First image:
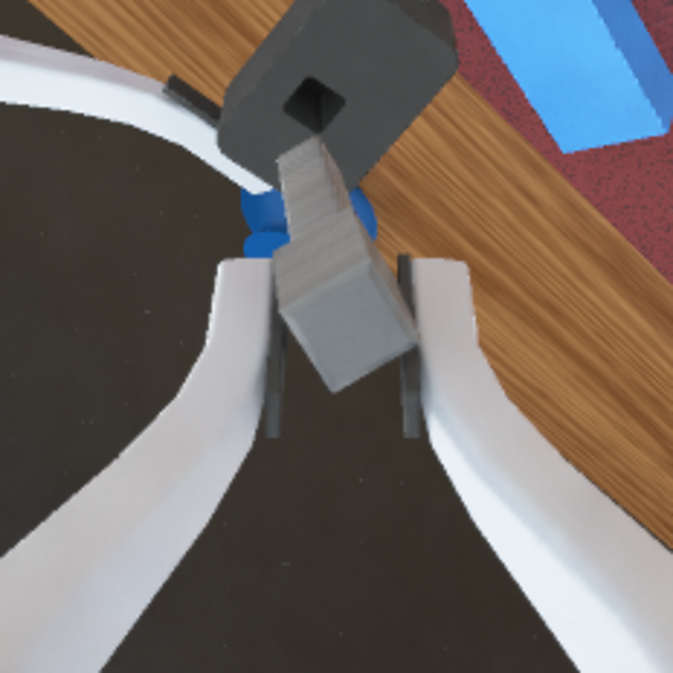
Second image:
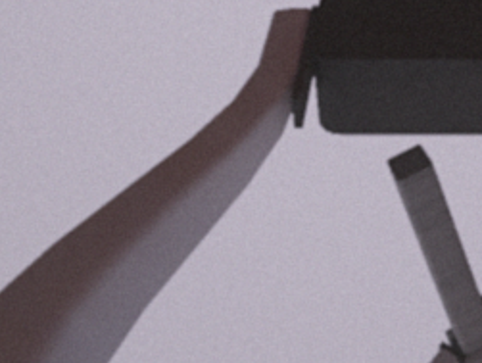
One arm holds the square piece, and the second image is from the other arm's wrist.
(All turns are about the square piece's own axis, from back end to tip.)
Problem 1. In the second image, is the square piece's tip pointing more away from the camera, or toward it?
toward
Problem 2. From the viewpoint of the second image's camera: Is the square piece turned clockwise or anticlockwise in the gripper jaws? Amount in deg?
31° clockwise
